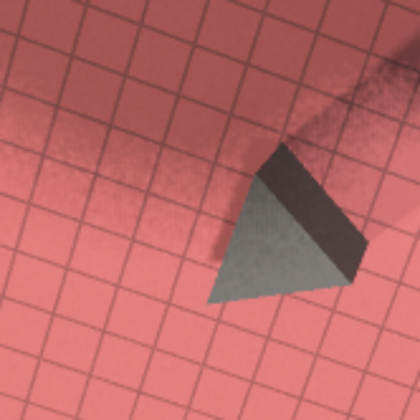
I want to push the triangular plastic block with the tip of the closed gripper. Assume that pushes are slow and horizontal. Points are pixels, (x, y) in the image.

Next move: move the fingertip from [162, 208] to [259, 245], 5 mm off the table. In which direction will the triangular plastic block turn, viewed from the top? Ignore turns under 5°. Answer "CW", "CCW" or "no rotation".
CCW
